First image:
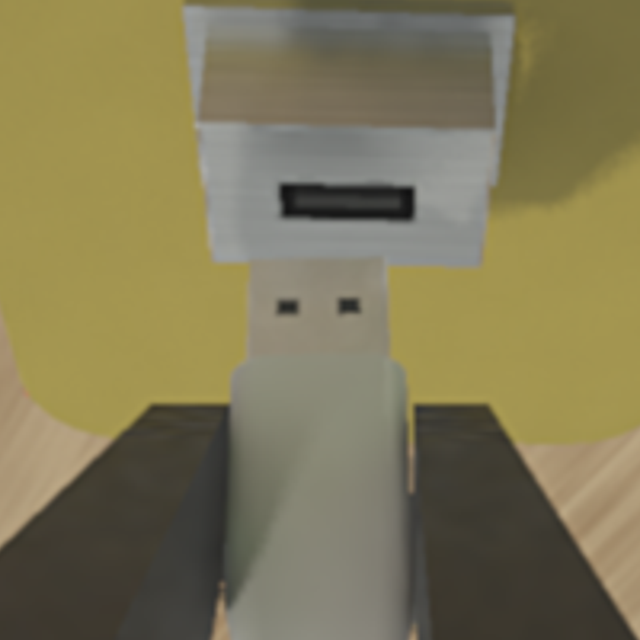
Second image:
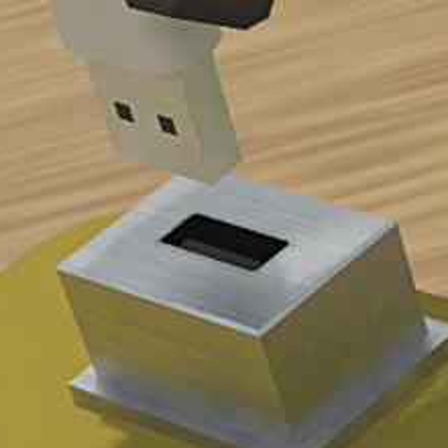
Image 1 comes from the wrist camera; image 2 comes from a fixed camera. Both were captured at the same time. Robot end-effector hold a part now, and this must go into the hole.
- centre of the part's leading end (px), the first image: (319, 272)
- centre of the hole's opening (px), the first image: (347, 202)
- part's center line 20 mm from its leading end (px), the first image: (320, 461)
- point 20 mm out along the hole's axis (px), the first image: (343, 378)
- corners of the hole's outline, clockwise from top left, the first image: (278, 181), (416, 184), (414, 221), (280, 218)
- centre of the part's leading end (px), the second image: (179, 159)
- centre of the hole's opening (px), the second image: (224, 242)
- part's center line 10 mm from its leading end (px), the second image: (150, 63)
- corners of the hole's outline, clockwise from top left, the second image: (157, 241), (194, 212), (292, 242), (254, 273)
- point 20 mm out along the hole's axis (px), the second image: (161, 52)
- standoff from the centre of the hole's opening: 8 mm
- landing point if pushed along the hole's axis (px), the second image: (205, 236)
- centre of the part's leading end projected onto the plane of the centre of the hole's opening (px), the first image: (321, 201)

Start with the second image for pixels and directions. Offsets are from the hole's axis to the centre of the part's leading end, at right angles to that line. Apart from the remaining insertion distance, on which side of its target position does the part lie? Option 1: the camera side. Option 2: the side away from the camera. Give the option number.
2

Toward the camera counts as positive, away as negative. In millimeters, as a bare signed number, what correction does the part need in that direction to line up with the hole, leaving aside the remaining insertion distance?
2
